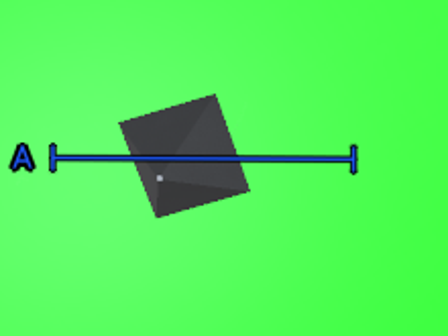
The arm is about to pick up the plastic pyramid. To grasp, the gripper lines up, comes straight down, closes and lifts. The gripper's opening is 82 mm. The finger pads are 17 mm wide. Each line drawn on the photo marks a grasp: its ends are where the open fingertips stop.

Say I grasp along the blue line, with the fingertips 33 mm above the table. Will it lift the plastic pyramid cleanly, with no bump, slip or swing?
No
